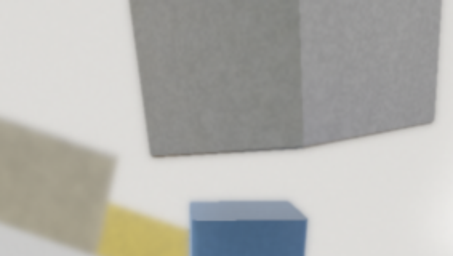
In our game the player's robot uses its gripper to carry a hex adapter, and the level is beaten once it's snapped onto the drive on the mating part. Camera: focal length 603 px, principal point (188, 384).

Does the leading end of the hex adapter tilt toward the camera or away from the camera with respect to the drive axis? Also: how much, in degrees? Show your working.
If it were straight, the hex adapter would be seen about 86° from end-on
It's seen about 85° from end-on
Its tail end leans 86 - 85 = 1° toward the camera, so its leading end points away from the camera
=> Away, 1°

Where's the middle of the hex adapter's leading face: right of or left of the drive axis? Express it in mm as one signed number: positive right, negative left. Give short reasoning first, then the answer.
Leading end at (280, 135), drive at (244, 209)
Gap along the axis ≈ 8.2 mm
Pushed straight on, it lands at (275, 214)
Its miss has a component of 31.0 px right
Scale that way ≈ 8.83 px/mm
Offset = 31.0 / 8.83 = 3.5 mm
=> +3.5

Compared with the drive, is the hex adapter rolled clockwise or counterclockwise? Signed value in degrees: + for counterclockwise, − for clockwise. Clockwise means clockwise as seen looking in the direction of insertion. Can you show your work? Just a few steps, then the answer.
Across its leading end, its midline runs from (154, 151) to (408, 119)
Matched to the drive, that would run from (154, 151) to (407, 119)
So it's rolled about 2° clockwise
=> -2

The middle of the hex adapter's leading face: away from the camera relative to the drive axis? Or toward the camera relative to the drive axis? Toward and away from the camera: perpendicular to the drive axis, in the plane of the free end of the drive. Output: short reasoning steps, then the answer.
Leading end at (280, 135), drive at (244, 209)
Gap along the axis ≈ 8.2 mm
Pushed straight on, it lands at (275, 214)
Its miss has a component of 4.6 px toward the camera
Scale that way ≈ 1.63 px/mm
Offset = 4.6 / 1.63 = 2.8 mm
=> Toward
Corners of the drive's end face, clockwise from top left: (188, 200), (289, 199), (310, 219), (191, 220)
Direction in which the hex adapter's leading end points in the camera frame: [0.12, 0.89, 0.44]
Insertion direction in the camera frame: [0.00, 0.90, 0.44]
